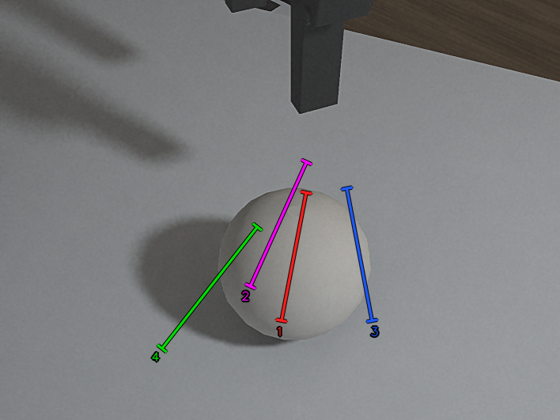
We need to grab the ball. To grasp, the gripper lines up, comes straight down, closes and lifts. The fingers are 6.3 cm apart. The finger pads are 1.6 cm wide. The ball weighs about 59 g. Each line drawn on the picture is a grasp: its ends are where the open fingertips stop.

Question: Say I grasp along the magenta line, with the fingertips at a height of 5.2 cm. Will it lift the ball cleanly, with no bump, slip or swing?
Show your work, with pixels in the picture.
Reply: Open fingertips: (250, 286) and (306, 162)
Way in: clear.
The fingers overlap it by 0.5 cm from their tips.
They meet a corner or a slope.
That's too steep for friction to hold.
Answer: No
